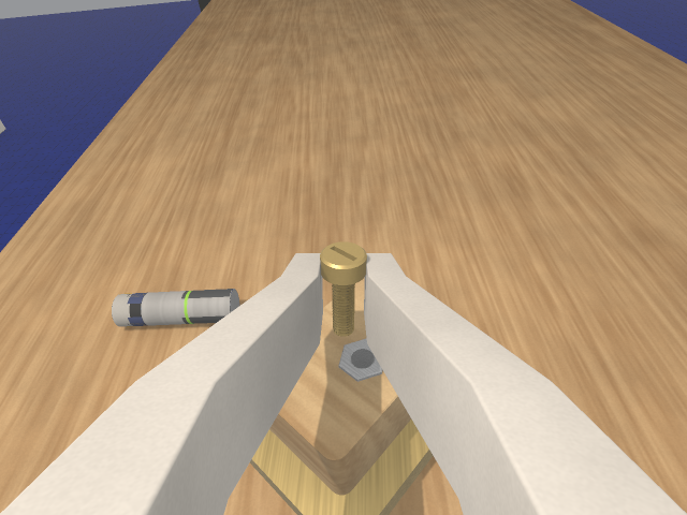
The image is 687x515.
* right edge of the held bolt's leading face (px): x=353, y=329
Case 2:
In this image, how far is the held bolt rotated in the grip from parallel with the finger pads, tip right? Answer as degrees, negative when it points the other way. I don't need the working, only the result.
0.0
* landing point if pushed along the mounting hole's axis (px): x=345, y=349
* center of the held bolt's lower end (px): x=343, y=329
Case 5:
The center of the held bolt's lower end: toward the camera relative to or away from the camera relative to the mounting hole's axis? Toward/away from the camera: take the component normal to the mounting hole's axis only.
away
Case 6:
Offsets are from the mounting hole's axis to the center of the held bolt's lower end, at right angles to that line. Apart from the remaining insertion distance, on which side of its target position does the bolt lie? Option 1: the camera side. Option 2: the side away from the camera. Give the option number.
2
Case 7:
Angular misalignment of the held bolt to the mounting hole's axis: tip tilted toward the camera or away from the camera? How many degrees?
toward, 6.8°
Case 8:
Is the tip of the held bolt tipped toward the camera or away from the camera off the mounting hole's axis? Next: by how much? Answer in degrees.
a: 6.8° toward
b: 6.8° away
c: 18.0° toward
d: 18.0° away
a
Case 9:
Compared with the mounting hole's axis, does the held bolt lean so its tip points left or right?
left
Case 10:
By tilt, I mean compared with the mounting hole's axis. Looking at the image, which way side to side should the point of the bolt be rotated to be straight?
Right
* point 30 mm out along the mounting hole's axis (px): x=357, y=304
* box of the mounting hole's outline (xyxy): [350, 347, 373, 367]
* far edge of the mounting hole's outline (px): x=361, y=348
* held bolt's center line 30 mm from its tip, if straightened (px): x=336, y=270
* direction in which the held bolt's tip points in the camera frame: [0.00, 0.82, 0.57]
